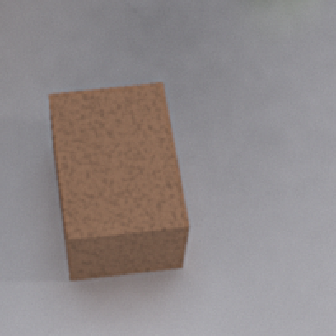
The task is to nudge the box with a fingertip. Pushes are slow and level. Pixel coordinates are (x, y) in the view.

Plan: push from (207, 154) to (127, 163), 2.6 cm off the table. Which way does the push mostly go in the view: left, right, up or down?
left

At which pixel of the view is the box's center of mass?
(116, 181)

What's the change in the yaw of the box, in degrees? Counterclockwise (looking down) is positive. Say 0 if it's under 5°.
30
